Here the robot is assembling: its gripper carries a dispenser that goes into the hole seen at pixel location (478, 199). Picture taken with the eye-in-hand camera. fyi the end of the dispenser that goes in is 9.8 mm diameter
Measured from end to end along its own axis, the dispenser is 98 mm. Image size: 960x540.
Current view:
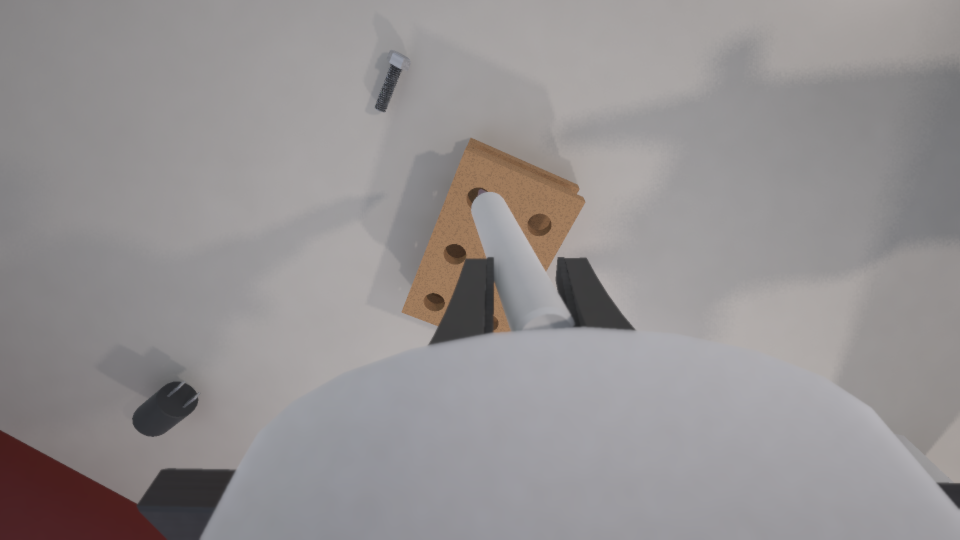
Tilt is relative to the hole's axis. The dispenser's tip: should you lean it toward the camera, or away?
toward
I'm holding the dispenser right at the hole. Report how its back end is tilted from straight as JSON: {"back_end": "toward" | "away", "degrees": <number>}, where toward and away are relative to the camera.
{"back_end": "toward", "degrees": 3}
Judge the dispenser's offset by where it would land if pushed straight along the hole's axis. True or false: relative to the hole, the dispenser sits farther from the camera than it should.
False
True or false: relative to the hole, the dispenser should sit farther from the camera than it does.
True
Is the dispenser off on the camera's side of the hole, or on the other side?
the camera's side
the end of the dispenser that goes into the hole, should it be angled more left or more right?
right
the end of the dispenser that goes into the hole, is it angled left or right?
left
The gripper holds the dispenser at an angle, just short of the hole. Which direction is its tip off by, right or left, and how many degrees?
Left, 12 degrees
